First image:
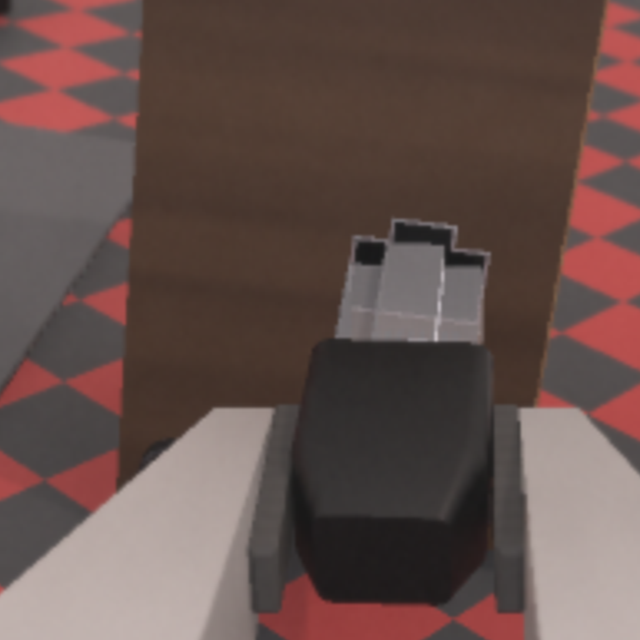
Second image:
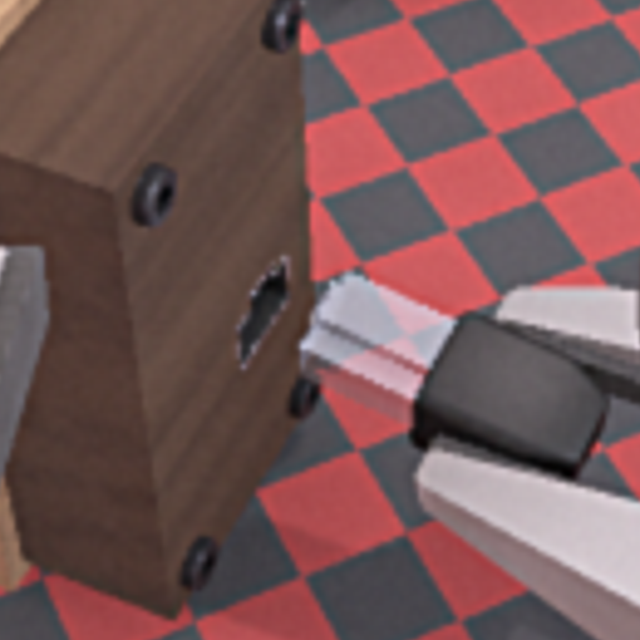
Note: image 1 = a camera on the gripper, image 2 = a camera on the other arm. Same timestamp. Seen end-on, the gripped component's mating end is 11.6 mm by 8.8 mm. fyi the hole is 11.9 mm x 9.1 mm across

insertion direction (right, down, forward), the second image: [-0.91, -0.29, 0.30]
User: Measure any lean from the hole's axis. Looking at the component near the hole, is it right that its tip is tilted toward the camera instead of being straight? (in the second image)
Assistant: Yes
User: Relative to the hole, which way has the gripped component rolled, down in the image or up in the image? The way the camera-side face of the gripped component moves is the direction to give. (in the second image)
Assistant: down
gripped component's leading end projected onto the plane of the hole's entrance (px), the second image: (262, 300)
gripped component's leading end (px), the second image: (322, 322)
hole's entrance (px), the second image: (263, 313)
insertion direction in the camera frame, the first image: [0.00, -0.44, 0.90]
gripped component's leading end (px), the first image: (416, 296)
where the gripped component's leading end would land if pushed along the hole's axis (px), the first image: (419, 257)
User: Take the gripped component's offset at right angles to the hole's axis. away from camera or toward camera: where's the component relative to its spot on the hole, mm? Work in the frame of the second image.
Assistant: toward camera, 2 mm
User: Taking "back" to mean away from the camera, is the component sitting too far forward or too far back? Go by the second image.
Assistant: too far forward
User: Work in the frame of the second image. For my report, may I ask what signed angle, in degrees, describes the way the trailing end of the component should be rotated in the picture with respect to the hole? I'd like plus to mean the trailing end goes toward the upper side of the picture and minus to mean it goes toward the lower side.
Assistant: +5°
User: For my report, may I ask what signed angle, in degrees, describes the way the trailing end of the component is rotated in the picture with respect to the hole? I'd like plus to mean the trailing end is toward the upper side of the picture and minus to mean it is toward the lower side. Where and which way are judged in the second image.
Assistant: -5°
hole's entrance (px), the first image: (416, 280)
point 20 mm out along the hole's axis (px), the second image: (416, 367)
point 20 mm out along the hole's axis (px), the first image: (410, 387)
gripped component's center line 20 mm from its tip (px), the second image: (475, 393)
